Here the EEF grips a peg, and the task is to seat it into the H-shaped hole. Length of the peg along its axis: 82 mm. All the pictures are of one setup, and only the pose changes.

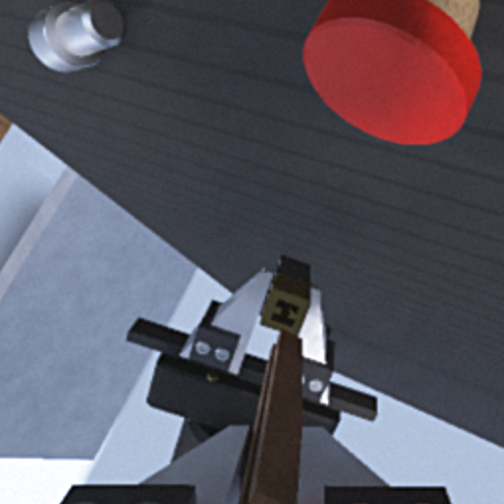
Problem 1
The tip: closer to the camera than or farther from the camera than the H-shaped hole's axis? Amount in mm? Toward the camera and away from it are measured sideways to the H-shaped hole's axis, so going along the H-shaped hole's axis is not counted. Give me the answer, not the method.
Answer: Farther, 3.5 mm

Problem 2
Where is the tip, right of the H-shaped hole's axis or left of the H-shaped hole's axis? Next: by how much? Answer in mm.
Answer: Right, 1.9 mm

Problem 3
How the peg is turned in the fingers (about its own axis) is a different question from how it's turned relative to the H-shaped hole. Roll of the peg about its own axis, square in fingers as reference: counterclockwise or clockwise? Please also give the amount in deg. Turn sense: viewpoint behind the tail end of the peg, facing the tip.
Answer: Clockwise, 27°

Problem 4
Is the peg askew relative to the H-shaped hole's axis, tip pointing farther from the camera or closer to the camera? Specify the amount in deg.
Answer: Farther, 4°
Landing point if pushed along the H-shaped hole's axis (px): [289, 323]
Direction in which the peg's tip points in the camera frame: [-0.03, -0.21, 0.98]

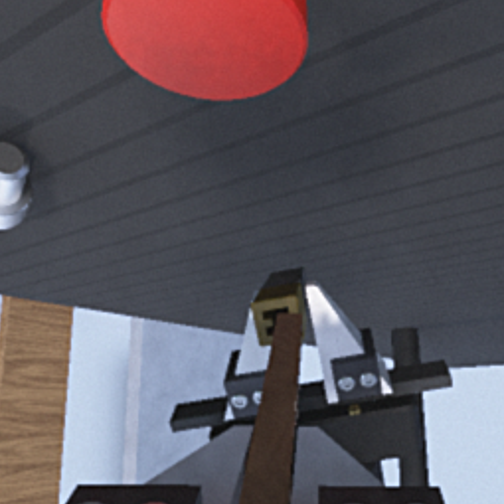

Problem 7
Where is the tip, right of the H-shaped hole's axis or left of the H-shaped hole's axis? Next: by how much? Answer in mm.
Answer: Right, 3.9 mm

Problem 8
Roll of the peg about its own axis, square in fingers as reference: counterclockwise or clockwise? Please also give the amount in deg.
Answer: 0°

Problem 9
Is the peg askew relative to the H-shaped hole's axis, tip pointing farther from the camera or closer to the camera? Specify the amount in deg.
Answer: Closer, 6°
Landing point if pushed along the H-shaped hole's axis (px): [290, 324]
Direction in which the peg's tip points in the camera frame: [-0.01, -0.32, 0.95]
